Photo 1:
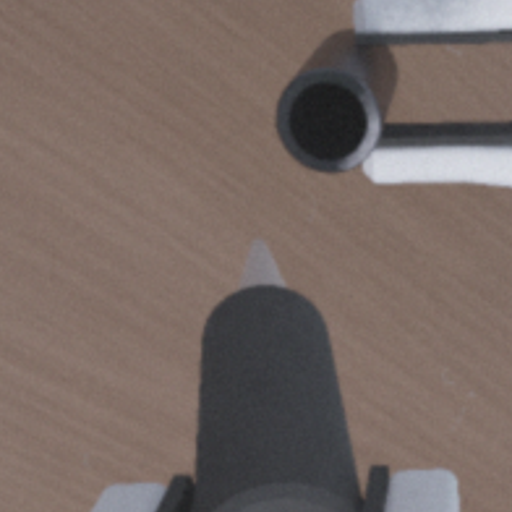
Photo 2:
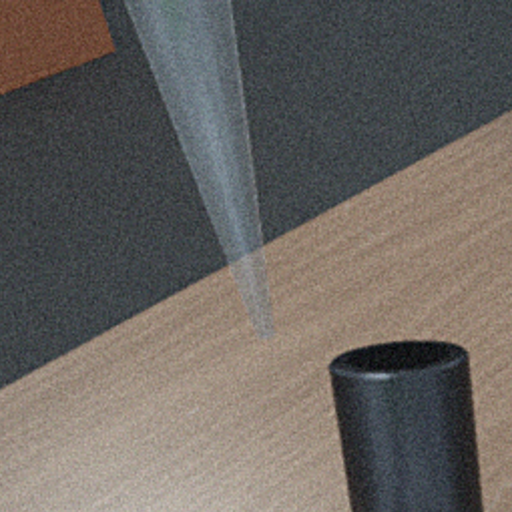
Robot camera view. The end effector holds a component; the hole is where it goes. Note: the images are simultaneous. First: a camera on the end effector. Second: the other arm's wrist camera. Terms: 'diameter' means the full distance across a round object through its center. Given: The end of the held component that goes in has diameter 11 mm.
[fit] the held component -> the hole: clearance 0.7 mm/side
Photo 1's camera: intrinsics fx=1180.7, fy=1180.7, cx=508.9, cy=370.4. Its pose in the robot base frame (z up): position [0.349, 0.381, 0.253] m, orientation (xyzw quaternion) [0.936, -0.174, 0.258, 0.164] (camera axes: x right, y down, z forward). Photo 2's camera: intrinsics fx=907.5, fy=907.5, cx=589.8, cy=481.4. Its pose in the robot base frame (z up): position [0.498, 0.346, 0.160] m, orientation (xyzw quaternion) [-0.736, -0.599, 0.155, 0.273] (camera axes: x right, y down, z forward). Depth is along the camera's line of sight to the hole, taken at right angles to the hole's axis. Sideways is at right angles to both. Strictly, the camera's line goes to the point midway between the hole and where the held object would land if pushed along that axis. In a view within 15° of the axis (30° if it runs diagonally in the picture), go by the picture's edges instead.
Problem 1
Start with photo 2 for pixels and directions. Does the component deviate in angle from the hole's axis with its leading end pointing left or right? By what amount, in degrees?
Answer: Right, 3 deg
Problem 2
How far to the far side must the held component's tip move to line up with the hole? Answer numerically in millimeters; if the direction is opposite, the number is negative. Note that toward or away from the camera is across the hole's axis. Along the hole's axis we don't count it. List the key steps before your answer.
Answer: Photo 2: leading end at [266, 336], hole at [399, 355]
Photo 1: leading end at [258, 245], hole at [328, 122]
Let g be the gap along the axis, d the offset away from photo 2's camera, and s the offset to the right in photo 2
s ≈ -15.5 mm
In photo 2 it looks 4.2 mm out along the axis: 0.97 g + 0.24 d + 0.02 s = 4.2
In photo 1 it looks -0.3 mm across the axis (right is positive): -0.68 d - 0.74 s = -0.3
Solving: g = 0.4 mm, d = 17.3 mm
Final answer: -17.3
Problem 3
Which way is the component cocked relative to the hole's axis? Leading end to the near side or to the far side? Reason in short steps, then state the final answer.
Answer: If it were straight, the component would be seen about 78° from end-on
It's seen about 68° from end-on
Its back end leans 78 - 68 = 10° to the near side, so its leading end points to the far side
Final answer: Far side
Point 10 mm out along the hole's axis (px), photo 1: [320, 136]
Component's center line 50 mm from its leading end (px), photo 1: [268, 368]
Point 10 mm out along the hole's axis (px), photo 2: [388, 270]
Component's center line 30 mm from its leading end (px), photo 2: [202, 91]
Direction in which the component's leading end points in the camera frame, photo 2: [0.05, 0.84, 0.55]
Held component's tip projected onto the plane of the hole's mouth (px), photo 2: [266, 338]
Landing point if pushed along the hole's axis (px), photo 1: [259, 244]
